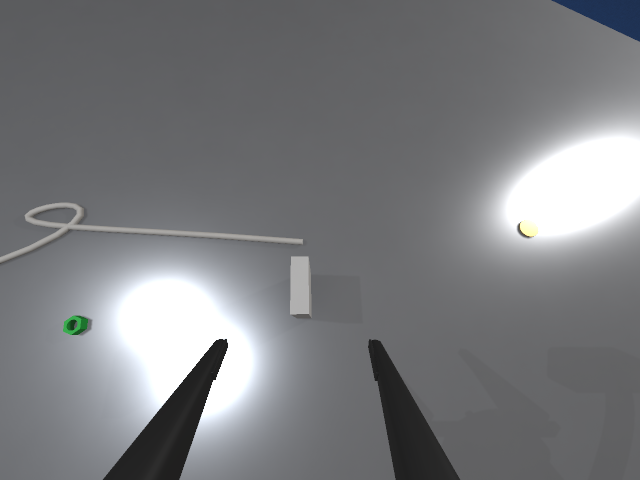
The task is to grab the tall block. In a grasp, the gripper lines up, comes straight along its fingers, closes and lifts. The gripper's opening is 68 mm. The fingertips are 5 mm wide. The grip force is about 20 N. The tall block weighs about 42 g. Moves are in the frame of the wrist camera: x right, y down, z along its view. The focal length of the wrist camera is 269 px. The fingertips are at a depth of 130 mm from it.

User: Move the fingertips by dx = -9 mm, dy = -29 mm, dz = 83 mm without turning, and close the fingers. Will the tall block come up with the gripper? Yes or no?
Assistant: Yes

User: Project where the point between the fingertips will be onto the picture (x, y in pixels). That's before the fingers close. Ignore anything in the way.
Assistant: (295, 265)
